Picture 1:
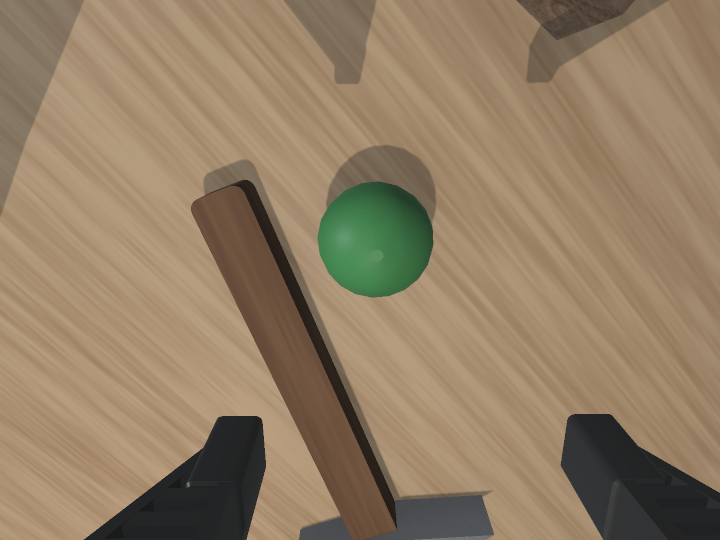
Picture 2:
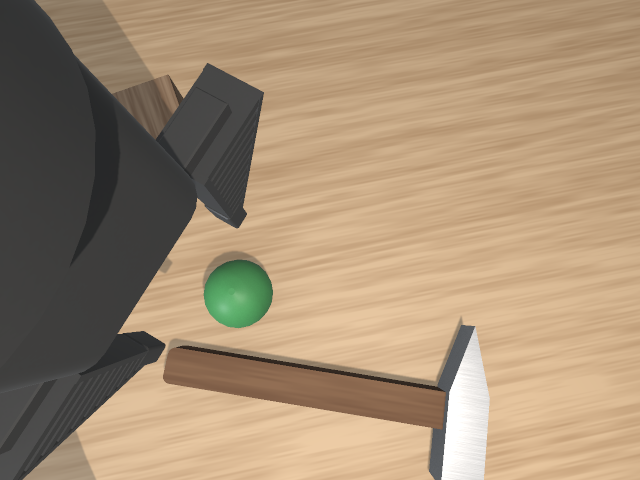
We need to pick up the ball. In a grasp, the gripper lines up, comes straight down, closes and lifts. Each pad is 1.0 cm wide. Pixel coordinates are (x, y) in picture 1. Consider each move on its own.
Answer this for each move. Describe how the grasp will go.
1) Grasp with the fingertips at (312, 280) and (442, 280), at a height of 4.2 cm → It slips out of the fingers as they lift.
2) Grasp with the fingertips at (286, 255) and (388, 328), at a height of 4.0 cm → It slips out as the fingers close.
